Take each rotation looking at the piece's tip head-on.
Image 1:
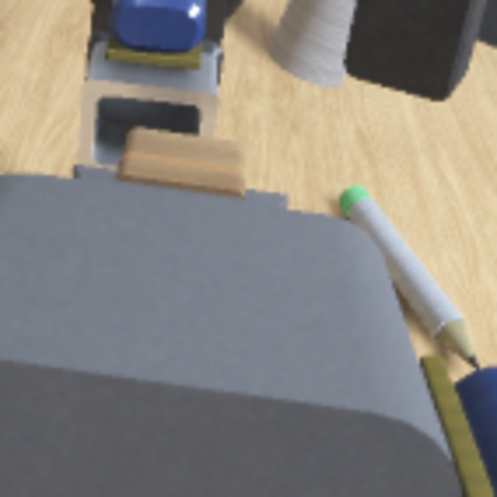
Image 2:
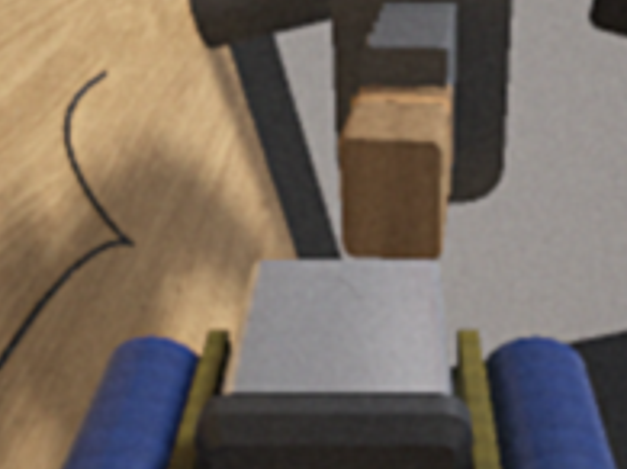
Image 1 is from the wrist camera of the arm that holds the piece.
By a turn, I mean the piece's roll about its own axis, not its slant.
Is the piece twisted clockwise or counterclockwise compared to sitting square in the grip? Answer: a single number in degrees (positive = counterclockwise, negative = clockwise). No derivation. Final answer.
7
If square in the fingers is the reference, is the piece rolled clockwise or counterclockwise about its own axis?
counterclockwise
